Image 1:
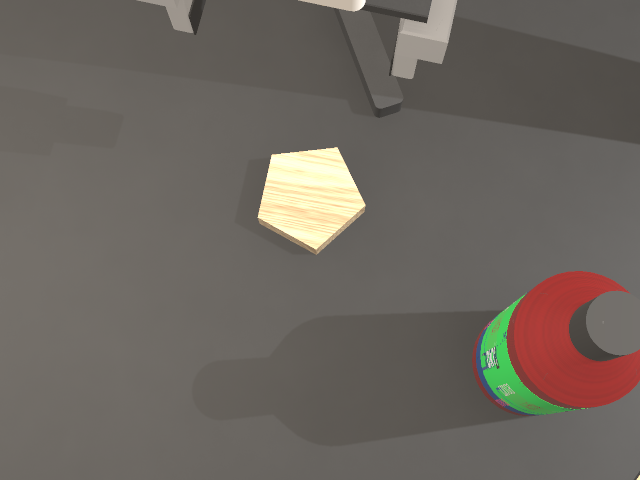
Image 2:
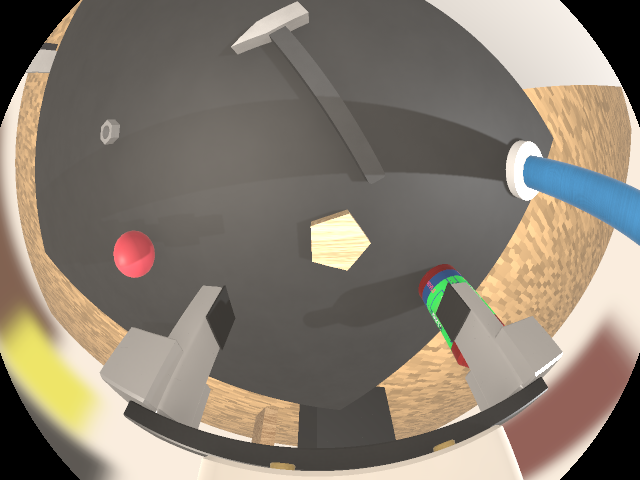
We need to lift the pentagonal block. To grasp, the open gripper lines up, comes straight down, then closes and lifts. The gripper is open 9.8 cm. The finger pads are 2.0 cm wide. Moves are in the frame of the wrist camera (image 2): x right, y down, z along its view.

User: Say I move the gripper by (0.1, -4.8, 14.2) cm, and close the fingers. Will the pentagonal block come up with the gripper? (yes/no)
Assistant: yes

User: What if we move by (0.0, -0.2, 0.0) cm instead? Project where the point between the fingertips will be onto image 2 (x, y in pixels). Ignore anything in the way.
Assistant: (341, 302)

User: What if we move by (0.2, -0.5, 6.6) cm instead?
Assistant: (335, 271)

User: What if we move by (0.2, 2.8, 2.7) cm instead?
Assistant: (339, 336)

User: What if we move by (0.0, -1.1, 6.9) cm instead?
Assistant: (332, 262)
